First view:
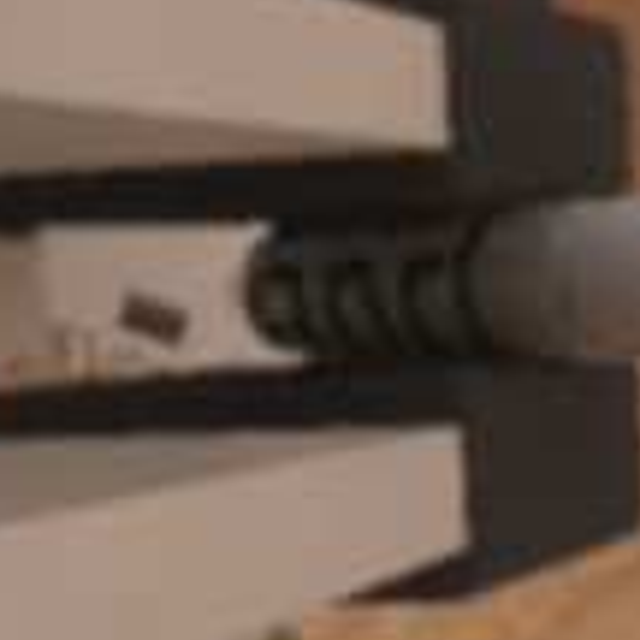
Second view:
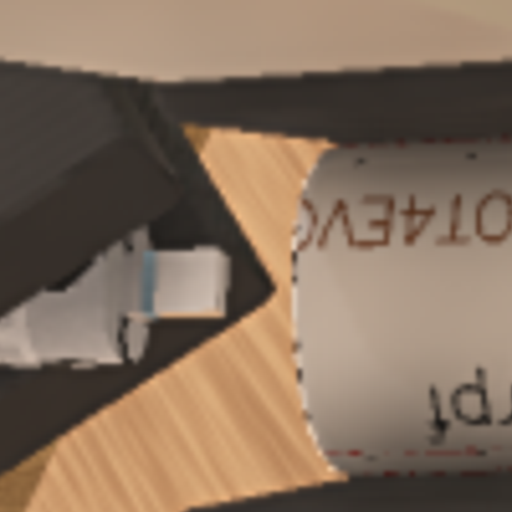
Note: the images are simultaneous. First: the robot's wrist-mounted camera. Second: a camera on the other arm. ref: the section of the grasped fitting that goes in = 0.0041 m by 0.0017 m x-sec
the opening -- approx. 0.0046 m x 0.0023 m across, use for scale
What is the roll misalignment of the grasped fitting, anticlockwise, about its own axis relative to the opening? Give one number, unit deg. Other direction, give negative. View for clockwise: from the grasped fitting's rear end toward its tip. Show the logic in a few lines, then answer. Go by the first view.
Across its tip, its midline runs from (250, 309) to (252, 278)
Matched to the opening, that would run from (247, 308) to (255, 279)
So it's rolled about 13° anticlockwise
Answer: 13

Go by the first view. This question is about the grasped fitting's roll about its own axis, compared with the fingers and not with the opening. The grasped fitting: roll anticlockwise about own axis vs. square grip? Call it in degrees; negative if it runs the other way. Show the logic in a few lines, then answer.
Across its tip, its midline runs from (250, 309) to (252, 278)
Square in the fingers, that would run from (252, 309) to (251, 278)
So it's rolled about 9° clockwise
Answer: -9
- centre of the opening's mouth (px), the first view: (154, 319)
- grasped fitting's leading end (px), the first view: (251, 294)
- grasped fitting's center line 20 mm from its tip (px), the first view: (473, 285)
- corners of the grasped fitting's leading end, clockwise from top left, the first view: (222, 274), (282, 282), (280, 313), (219, 305)
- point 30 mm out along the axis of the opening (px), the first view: (470, 309)
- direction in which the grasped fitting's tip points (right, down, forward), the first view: [-0.64, 0.03, 0.77]
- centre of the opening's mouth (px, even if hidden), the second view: (386, 287)
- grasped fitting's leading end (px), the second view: (221, 282)
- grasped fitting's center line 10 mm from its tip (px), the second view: (76, 287)
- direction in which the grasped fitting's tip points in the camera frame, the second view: [0.98, -0.03, -0.19]
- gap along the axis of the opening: 10.7 mm
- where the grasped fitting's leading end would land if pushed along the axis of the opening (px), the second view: (380, 276)
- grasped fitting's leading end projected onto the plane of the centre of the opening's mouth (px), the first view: (149, 298)
